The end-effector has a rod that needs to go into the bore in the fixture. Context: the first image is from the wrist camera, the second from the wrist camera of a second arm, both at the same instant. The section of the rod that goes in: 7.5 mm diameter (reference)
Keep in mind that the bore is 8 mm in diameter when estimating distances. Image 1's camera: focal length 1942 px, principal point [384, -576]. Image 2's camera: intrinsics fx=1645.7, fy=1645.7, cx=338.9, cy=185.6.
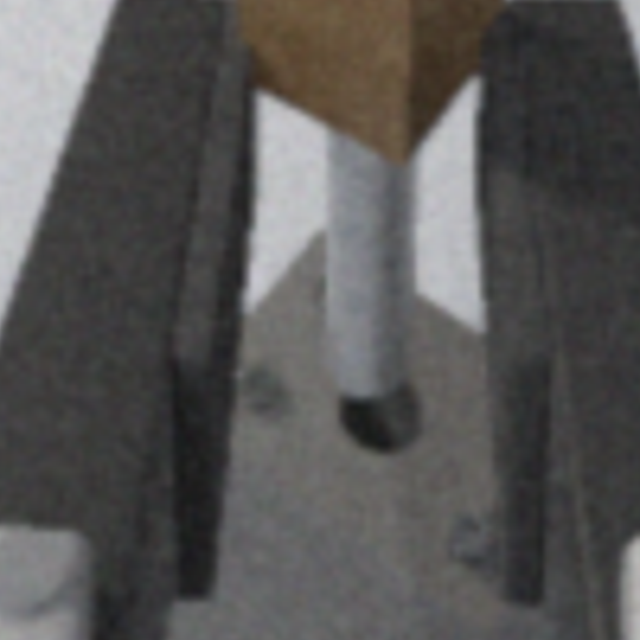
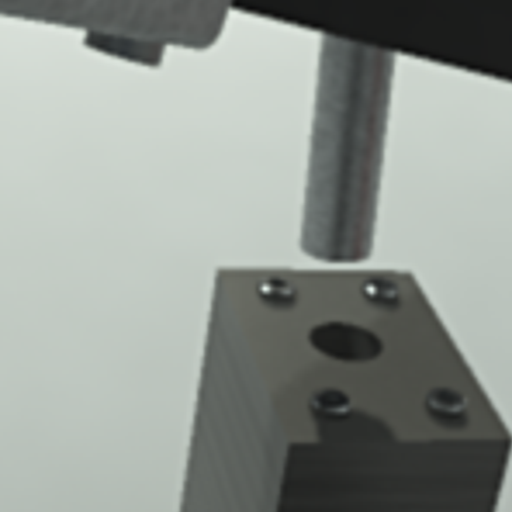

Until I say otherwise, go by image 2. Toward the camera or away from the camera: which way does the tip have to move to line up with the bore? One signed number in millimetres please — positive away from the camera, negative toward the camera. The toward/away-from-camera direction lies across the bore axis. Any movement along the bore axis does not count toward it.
0.5
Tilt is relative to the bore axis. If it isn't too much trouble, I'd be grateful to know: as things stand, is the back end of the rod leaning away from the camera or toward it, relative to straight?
Away
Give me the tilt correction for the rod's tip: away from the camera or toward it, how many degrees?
Away from the camera, 3°
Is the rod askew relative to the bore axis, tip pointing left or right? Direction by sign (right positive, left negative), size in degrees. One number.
4
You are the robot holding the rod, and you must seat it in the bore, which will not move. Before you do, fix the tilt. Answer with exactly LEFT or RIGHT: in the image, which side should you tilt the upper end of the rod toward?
RIGHT
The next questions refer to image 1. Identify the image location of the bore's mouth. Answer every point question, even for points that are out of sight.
[381, 411]
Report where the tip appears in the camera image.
[370, 357]
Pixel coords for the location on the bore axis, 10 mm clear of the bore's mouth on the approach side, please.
[392, 343]
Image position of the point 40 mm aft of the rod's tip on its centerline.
[374, 35]
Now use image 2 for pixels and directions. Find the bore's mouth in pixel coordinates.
[345, 341]
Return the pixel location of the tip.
[335, 247]
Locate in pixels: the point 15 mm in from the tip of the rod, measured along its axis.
[351, 109]
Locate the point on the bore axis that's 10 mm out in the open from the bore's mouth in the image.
[362, 258]
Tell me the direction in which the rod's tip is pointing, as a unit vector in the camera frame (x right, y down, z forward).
[-0.10, 0.92, 0.37]
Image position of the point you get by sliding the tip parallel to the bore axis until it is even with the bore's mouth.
[318, 339]
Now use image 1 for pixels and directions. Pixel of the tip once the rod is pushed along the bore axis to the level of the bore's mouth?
[359, 432]
